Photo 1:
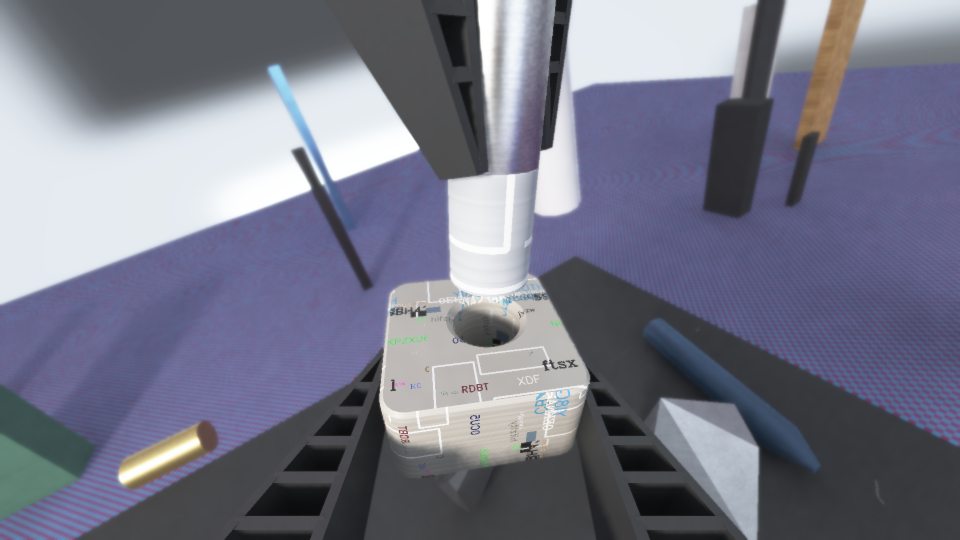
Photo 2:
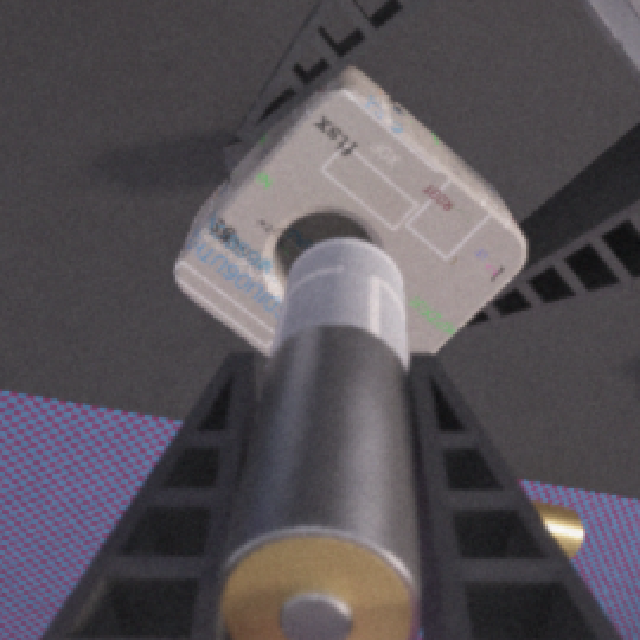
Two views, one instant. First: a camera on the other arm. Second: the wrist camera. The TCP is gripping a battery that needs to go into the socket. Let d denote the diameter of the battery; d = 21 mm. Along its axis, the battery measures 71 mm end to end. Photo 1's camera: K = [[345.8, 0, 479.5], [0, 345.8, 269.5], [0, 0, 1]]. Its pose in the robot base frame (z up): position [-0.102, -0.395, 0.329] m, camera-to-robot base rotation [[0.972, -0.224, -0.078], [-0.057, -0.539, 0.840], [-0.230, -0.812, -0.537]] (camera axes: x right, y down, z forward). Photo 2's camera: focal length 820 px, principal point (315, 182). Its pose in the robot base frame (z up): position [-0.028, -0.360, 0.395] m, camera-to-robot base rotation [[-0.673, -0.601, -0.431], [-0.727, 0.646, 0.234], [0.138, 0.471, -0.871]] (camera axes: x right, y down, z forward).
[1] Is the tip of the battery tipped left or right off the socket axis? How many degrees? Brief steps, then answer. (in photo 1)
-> Tip at (488, 276)
50 mm back along its center line: (496, 63)
If it were straight, that would be at (491, 63)
The difference has a component of 5.3 px right
At about 5.04 px/mm, that's 5.3 / 5.04 = 1.1 mm
Its rear end leans asin(1.1 / 50) = 1° that way, so its tip points left
=> 1° left
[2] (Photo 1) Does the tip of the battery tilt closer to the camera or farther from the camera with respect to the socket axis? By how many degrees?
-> 3° closer
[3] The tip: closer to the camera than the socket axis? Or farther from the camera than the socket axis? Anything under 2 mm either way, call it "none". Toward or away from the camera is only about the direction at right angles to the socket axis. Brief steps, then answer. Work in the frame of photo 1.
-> Photo 1: tip at (488, 276), socket at (486, 318)
Photo 2: tip at (344, 290), socket at (324, 264)
Let g be the gap along the axis, d the offset away from photo 1's camera, and s the offset to the right in photo 1
s ≈ 0.6 mm
In photo 1 it looks 11.2 mm out along the axis: 0.76 g + 0.65 d = 11.2
In photo 2 it looks 3.8 mm across the axis (right is positive): -0.77 d - 0.64 s = 3.8
Solving: g = 19.4 mm, d = -5.4 mm
=> Closer
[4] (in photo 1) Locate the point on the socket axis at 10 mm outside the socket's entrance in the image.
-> (486, 292)
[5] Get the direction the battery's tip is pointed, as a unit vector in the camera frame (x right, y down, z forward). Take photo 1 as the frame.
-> [-0.02, 0.87, 0.49]
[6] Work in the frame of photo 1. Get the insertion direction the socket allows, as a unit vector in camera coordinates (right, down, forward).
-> [0.00, 0.84, 0.54]
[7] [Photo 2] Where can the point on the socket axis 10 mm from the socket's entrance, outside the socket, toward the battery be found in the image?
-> (323, 286)
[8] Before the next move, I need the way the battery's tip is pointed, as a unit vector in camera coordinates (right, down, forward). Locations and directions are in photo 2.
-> [0.07, -0.34, 0.94]
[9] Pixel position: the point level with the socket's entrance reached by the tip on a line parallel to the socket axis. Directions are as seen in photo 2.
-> (343, 247)
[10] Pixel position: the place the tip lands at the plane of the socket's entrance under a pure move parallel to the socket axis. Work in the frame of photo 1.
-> (488, 329)
